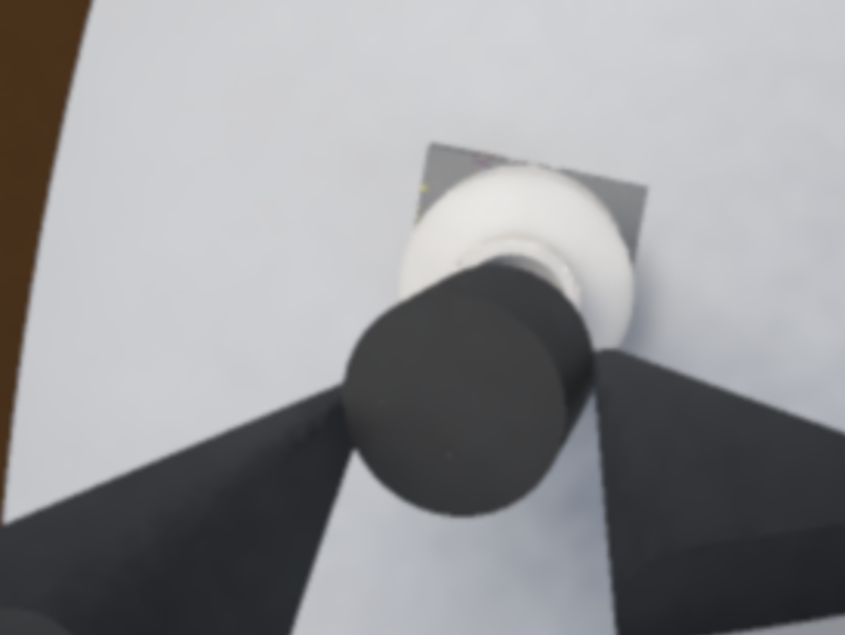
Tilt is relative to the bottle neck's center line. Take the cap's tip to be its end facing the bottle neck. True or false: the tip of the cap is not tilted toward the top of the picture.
True
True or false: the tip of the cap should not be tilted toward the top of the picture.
False
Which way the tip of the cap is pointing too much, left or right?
It points too much to the right.
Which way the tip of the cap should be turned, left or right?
It should be turned to the left.
